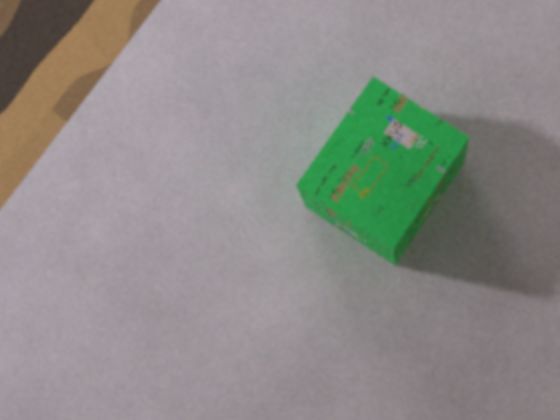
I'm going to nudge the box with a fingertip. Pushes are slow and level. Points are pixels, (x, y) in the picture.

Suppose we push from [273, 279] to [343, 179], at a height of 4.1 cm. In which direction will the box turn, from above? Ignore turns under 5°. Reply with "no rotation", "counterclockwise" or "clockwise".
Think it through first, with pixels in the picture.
In the picture, it goes mostly up.
The center of mass is at [384, 173]. Projected to the push's height, it's at [383, 164].
The push's line passes left of the center of mass.
Pushing up, left of the center of mass, turns it clockwise.
Answer: clockwise
